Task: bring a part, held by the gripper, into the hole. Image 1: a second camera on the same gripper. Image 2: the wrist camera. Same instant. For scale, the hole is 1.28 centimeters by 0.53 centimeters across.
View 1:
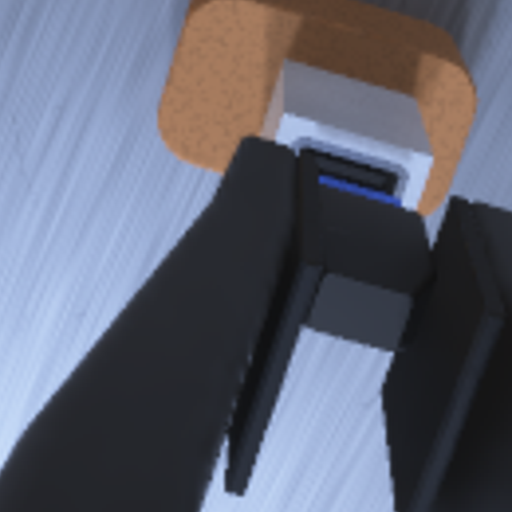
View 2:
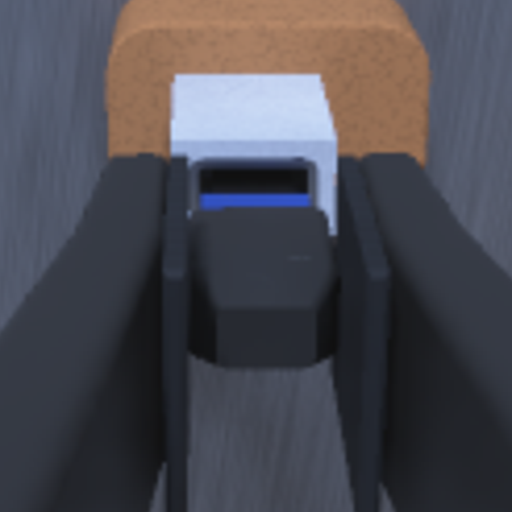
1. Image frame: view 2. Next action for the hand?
It's lined up and straight, so slide it straight in.
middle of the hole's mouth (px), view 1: (344, 179)
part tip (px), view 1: (347, 201)
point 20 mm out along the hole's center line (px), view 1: (350, 231)
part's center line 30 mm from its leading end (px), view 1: (357, 293)
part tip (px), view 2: (254, 211)
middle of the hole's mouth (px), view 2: (253, 188)
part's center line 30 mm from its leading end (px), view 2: (264, 316)
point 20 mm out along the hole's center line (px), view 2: (259, 249)
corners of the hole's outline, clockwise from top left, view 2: (198, 167), (308, 167), (307, 209), (198, 210)
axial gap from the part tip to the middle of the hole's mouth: 8.5 mm
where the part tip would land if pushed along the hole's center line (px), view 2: (252, 187)
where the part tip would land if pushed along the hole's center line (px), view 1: (345, 180)
